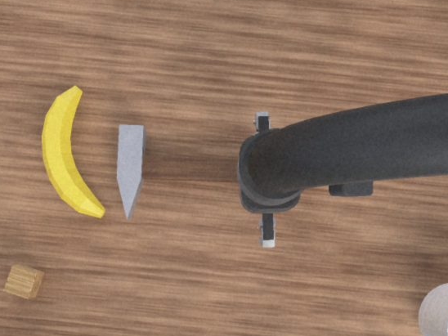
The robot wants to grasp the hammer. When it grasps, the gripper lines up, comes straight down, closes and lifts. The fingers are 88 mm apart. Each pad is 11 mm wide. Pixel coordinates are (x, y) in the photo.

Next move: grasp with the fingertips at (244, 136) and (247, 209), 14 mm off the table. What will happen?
It swings in the fingers, since they grip too far from its center of mass.
